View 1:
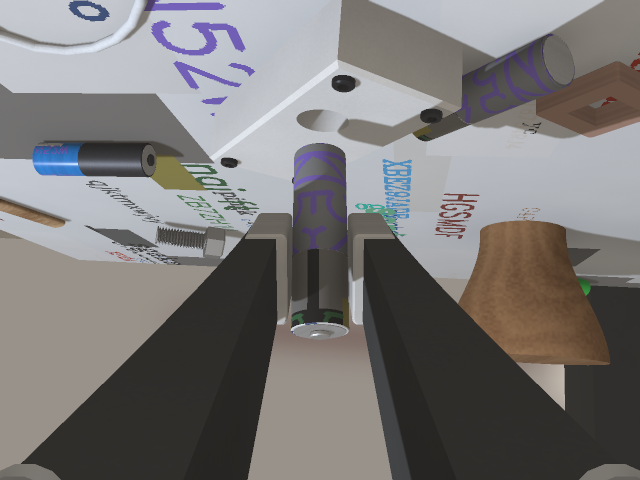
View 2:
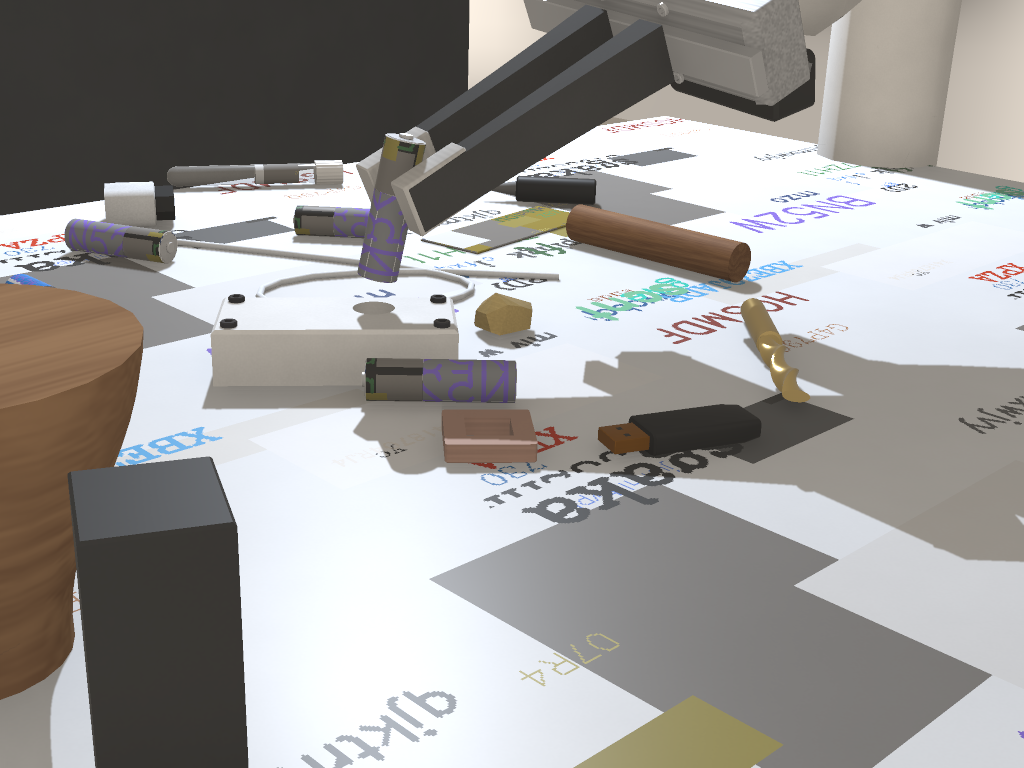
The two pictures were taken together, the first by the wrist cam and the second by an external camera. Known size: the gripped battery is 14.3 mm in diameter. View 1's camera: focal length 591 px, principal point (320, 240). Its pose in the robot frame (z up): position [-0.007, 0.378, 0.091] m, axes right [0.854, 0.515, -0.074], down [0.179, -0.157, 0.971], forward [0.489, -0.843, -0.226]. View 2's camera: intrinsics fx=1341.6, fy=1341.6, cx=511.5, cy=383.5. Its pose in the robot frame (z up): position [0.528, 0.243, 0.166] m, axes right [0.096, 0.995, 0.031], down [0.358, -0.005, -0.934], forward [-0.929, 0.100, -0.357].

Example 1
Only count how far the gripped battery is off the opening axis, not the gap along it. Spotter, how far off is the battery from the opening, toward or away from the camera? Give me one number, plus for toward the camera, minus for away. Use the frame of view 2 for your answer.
-0.7 mm
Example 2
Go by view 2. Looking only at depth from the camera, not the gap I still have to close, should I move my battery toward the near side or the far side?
Toward the near side.
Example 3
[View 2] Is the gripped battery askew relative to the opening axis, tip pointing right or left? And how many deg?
Left, 11.6°
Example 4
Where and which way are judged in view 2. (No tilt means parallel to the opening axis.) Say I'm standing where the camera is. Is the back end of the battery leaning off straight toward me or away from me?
Away
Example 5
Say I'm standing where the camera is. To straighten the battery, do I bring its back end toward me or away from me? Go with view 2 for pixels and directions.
Toward
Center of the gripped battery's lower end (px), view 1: (320, 156)
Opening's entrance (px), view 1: (322, 121)
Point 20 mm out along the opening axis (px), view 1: (317, 188)
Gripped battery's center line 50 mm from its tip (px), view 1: (320, 332)
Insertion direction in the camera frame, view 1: [0.07, -0.97, 0.23]
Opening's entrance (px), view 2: (373, 307)
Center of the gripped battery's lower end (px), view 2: (377, 277)
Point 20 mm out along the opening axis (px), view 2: (373, 253)
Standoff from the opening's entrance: 11.2 mm
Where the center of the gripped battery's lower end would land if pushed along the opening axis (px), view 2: (377, 307)
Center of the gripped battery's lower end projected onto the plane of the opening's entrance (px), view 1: (322, 119)
